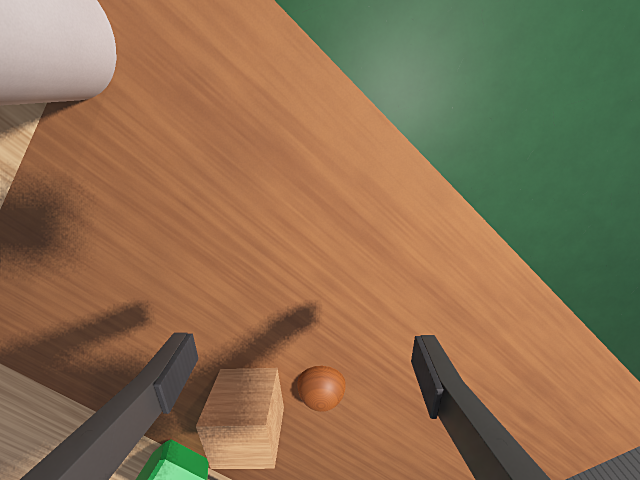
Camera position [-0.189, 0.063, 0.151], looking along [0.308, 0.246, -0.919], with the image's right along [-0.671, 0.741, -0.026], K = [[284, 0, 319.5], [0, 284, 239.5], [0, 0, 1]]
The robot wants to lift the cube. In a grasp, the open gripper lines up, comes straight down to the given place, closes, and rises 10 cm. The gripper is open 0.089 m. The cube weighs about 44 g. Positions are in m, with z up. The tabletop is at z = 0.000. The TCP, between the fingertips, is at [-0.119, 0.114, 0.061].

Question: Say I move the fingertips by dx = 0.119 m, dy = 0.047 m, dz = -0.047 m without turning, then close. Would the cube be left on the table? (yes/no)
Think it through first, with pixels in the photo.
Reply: Open fingertips: [191, 423] and [311, 426]
Their height above the table: 0.014 m
Way in: clear.
The fingers overlap it by 0.028 m from their tips.
Width at the pads: 0.041 m
Once gripped, the pads press on it head-on.
Weight: about 44 g
Center of mass: [245, 415], 0.019 m horizontally from the middle of where it's gripped
The pads can hold that.
Answer: no

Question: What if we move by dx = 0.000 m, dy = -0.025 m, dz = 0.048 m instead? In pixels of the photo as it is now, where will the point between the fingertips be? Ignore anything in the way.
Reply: [206, 441]

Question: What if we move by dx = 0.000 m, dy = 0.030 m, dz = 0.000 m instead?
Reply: [355, 384]

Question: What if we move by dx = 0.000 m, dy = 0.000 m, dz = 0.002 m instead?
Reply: [302, 351]

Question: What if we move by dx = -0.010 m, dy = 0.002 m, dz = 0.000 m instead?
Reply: [322, 336]

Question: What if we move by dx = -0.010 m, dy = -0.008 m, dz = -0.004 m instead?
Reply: [306, 315]
